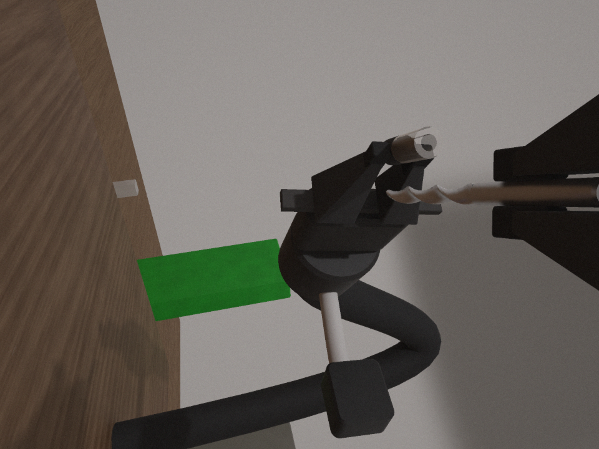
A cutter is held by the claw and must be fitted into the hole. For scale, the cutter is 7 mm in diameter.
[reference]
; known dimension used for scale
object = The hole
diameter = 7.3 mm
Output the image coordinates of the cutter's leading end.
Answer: (392, 195)
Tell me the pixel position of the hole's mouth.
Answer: (428, 142)
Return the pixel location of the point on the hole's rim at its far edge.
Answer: (436, 141)
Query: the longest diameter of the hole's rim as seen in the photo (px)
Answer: 17 px
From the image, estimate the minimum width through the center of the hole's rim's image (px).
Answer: 16 px
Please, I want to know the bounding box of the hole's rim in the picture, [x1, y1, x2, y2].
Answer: [421, 133, 436, 151]
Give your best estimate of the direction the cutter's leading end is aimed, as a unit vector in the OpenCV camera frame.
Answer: [-0.34, -0.07, 0.94]
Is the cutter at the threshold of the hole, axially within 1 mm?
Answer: Yes
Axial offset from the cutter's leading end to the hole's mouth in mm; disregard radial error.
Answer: 0.6 mm
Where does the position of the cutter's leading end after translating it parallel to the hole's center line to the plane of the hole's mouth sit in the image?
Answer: (392, 195)
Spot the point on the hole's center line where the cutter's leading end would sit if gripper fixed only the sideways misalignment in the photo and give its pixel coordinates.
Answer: (429, 142)
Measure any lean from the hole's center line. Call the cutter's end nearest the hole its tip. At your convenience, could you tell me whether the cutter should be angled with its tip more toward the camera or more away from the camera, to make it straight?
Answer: Away
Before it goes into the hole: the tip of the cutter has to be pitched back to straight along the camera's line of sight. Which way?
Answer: Away from the lens
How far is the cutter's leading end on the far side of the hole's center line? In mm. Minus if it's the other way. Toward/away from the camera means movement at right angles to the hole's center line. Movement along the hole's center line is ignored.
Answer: -19.7
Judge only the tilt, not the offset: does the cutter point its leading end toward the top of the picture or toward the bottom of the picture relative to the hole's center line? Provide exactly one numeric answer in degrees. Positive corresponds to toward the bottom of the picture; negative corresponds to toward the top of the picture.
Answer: -1
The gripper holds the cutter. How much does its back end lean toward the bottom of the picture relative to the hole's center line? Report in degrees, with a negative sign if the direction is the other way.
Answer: 1
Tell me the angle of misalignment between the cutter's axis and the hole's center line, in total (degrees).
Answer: 7°
